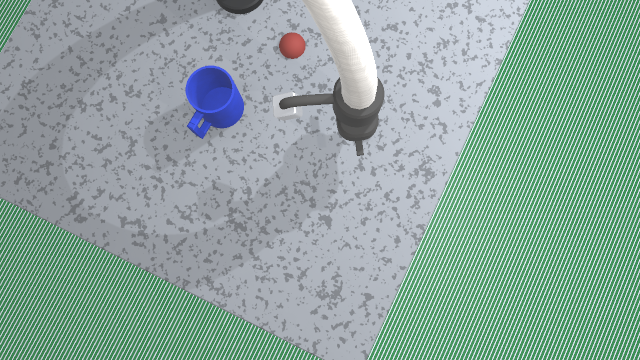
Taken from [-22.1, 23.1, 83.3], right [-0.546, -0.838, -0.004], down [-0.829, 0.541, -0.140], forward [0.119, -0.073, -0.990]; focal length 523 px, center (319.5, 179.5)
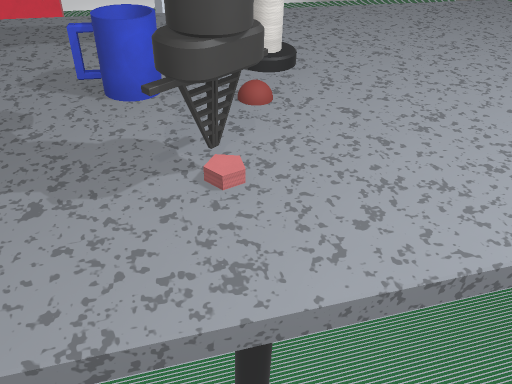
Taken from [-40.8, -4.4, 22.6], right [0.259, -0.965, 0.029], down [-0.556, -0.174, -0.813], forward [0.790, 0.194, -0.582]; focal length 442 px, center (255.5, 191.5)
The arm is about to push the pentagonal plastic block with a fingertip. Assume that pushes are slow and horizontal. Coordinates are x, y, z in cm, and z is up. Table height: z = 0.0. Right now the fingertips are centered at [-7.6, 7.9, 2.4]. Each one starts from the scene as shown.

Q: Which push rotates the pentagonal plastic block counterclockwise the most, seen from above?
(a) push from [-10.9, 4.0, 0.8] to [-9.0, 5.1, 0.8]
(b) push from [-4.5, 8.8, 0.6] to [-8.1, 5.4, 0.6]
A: (a)

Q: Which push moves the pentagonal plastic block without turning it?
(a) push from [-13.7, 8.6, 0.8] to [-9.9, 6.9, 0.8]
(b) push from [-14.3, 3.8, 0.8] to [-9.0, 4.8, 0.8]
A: (a)

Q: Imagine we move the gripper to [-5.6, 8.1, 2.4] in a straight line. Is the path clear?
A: Yes.

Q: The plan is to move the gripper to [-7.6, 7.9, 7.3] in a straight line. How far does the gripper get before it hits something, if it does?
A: All the way

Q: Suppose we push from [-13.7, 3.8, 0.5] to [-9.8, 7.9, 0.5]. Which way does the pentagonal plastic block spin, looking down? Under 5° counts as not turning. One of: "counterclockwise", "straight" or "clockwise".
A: clockwise
